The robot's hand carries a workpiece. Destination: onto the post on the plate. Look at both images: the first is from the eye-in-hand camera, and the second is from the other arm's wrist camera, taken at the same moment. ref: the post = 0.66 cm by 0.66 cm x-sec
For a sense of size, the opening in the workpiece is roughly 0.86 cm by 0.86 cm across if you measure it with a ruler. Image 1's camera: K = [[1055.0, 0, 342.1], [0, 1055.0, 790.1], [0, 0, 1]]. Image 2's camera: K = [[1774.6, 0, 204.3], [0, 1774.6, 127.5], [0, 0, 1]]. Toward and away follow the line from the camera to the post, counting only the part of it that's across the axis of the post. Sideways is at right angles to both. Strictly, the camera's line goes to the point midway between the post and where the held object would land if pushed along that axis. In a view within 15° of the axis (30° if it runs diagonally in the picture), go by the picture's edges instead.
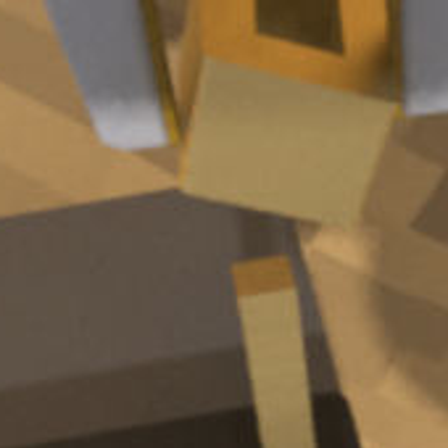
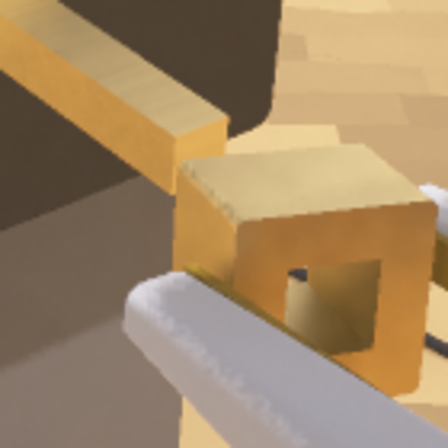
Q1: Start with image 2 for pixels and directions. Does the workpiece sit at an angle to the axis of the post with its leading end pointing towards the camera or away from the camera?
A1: Away

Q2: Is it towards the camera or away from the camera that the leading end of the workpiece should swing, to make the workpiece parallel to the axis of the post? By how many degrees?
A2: Towards, 21 degrees

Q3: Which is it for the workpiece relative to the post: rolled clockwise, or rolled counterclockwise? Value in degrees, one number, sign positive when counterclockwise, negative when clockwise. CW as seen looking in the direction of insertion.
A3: -5

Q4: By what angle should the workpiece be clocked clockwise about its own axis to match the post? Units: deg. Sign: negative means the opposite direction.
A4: -5

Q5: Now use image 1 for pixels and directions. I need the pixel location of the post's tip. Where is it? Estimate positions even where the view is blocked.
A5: (263,276)

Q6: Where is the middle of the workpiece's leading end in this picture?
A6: (266,151)

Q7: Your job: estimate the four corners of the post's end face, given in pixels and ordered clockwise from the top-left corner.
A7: (231,264), (287,254), (296,288), (238,298)

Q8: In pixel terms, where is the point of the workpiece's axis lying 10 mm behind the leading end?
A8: (288,56)

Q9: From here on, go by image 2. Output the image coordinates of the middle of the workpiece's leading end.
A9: (266,244)

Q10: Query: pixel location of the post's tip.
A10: (200,155)

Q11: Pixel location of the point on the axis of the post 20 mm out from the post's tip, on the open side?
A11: (345,258)

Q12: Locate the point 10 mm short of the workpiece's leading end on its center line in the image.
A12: (312,291)

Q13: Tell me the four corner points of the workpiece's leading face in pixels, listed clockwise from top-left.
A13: (176,159), (366,141), (350,323), (166,347)

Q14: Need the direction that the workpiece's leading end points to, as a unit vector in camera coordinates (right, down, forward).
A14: [-0.36, -0.35, 0.86]

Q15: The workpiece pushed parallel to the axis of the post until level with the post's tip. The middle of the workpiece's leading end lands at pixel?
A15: (180,181)

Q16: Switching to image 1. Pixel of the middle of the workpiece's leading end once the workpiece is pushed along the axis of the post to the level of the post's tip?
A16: (280,262)

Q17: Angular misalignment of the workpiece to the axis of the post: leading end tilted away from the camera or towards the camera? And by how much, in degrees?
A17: Away, 10 degrees

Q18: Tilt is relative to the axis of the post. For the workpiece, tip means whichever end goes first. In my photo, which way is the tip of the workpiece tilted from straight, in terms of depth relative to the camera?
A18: Away from the camera

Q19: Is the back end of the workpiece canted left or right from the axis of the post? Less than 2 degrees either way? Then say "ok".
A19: Right

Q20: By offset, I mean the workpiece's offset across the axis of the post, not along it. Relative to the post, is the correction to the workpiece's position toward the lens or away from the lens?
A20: Toward the lens
